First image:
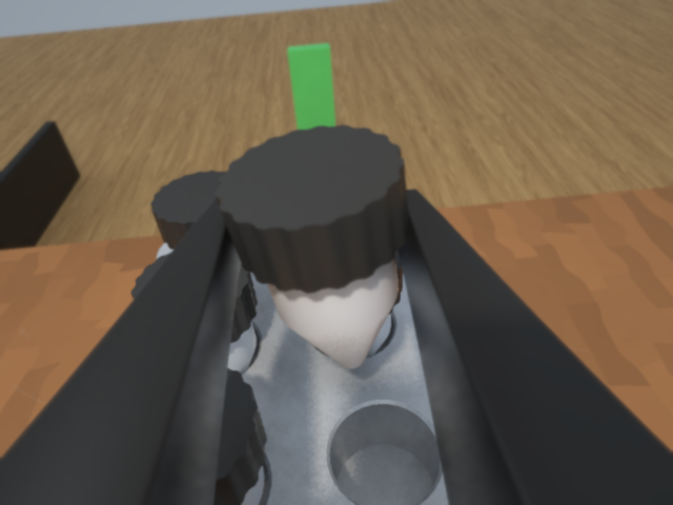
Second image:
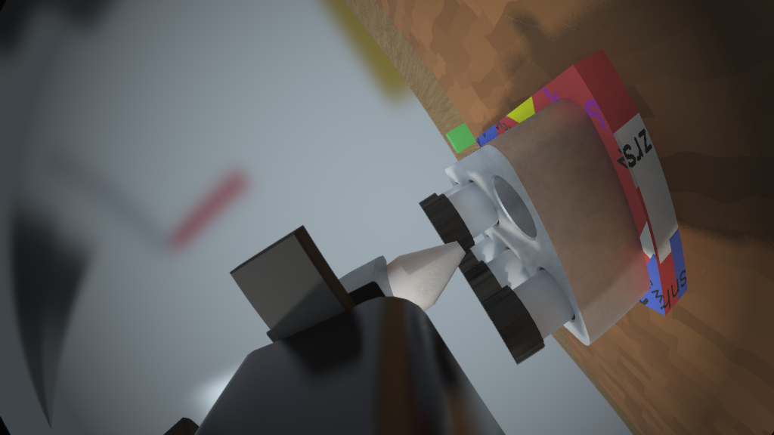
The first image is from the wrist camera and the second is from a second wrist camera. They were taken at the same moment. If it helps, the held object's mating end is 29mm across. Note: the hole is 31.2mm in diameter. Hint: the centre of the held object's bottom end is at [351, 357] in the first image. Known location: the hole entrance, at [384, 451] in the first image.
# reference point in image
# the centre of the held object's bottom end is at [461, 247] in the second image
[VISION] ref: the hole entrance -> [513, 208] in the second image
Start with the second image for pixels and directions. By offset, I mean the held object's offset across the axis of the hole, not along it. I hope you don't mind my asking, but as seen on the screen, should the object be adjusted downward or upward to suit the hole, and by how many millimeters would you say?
Upward, 1.6 mm
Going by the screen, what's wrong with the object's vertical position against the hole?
It's low
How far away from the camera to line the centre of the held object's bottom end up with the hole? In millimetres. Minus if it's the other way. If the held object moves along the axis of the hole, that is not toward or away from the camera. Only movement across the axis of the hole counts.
-14.6
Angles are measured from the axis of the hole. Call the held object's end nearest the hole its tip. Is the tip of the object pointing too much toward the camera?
Yes
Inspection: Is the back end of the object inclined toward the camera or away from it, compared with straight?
The back end is inclined 2° away from the camera.
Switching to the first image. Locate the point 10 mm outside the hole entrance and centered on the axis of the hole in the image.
[384, 433]
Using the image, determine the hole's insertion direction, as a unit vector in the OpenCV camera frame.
[0.07, 0.77, 0.64]
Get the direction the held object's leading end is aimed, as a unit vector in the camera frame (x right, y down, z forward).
[0.17, 0.75, 0.63]
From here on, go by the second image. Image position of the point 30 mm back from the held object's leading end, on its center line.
[410, 284]
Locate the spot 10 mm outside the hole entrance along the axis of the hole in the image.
[494, 220]
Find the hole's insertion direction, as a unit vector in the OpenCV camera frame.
[0.84, -0.54, -0.10]
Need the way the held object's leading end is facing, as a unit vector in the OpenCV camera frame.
[0.78, -0.61, -0.12]
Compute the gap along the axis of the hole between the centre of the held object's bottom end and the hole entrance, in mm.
27.1 mm
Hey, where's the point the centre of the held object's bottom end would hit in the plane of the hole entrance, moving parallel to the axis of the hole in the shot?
[508, 216]
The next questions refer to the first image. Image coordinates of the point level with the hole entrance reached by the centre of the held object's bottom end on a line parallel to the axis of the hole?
[355, 412]
